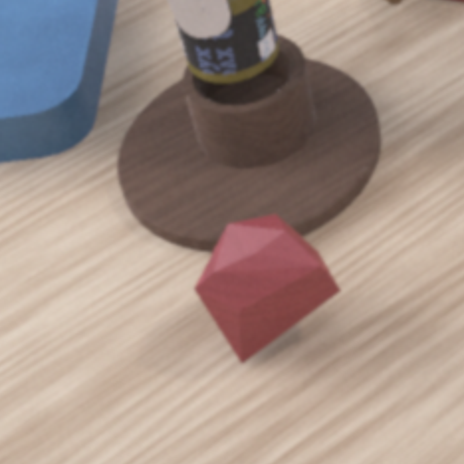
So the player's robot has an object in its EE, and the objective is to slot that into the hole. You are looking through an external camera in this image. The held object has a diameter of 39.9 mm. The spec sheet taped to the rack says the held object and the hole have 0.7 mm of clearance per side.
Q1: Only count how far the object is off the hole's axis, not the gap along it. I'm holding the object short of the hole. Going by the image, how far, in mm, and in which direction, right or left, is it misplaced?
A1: 3 mm, left
